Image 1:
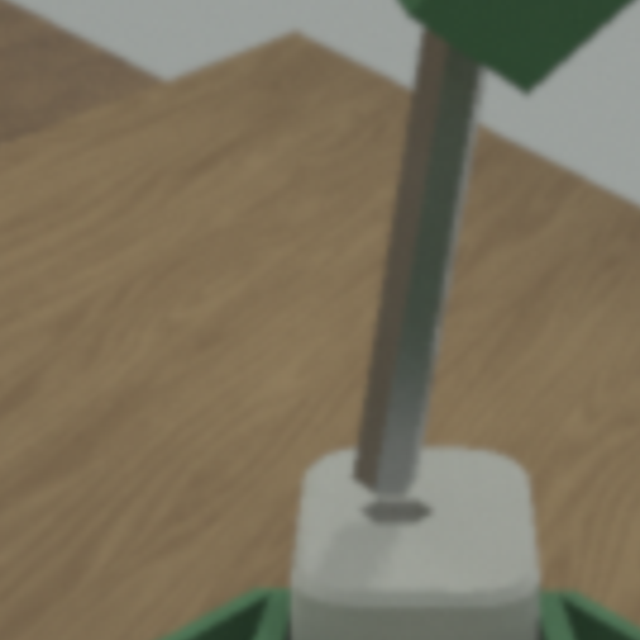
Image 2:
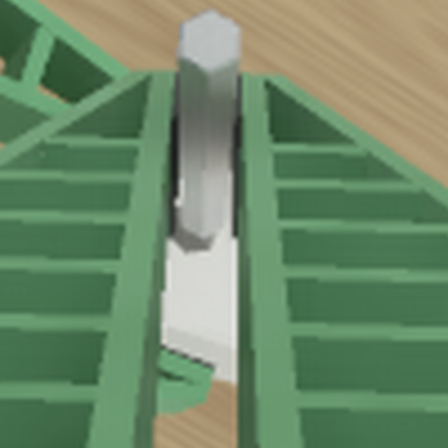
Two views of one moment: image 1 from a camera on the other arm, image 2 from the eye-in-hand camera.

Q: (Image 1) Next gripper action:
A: Tilt the held workpiece's rear end 8° left and 9° away from the camera, pivoting on its leading end. Turn it 15° clockwise, as seen from its rear end. Move the held workpiece 1.0 mm right. Then slide it straight in.
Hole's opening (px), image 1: (396, 511)
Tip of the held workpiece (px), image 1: (383, 481)
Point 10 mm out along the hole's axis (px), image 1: (397, 392)
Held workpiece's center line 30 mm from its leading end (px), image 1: (441, 130)
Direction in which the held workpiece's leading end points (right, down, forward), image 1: [-0.16, 0.85, 0.50]
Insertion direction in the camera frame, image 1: [-0.02, 0.93, 0.37]
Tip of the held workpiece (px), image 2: (203, 215)
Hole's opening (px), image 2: (193, 228)
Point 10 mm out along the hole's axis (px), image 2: (211, 204)
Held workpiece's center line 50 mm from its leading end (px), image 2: (206, 112)
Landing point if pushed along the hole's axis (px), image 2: (199, 220)
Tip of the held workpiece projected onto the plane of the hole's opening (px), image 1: (383, 509)

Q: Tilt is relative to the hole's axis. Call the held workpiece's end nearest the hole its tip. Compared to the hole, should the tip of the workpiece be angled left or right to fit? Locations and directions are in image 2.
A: Left.

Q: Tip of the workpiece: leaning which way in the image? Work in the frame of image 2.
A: Right
